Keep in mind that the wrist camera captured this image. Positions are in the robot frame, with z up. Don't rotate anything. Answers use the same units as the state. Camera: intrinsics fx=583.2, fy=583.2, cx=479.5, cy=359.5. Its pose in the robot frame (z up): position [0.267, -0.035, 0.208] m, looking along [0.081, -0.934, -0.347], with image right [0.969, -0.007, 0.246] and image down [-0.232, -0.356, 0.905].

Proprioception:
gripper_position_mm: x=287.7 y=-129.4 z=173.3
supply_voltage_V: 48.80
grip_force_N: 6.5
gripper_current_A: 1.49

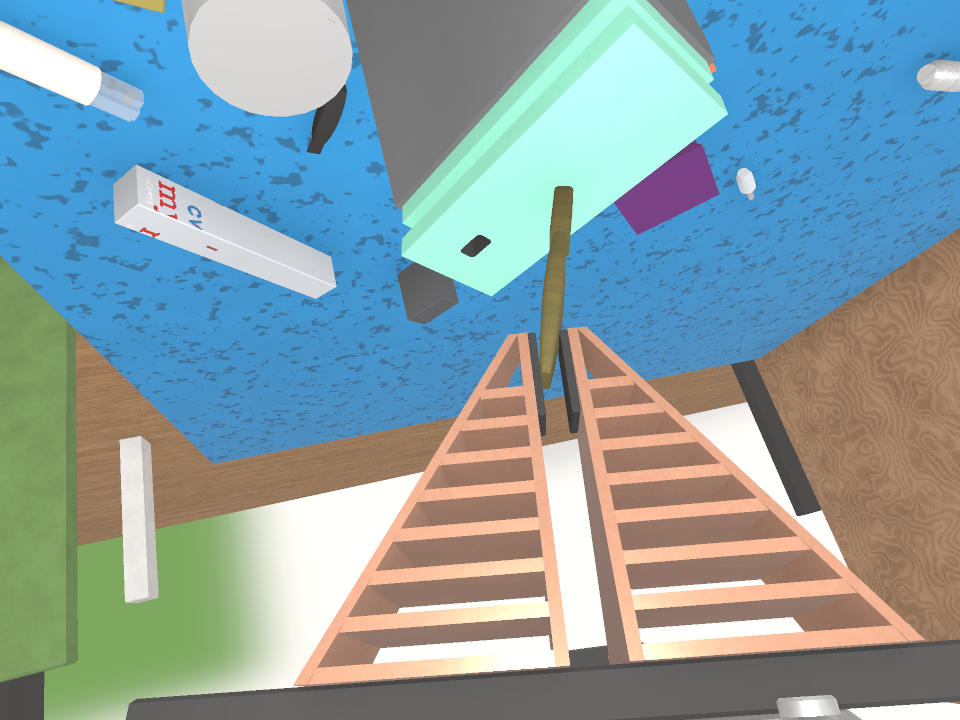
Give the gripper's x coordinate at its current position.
287.7

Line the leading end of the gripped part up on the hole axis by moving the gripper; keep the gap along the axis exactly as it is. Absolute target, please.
x=268.9 y=-143.3 z=171.9
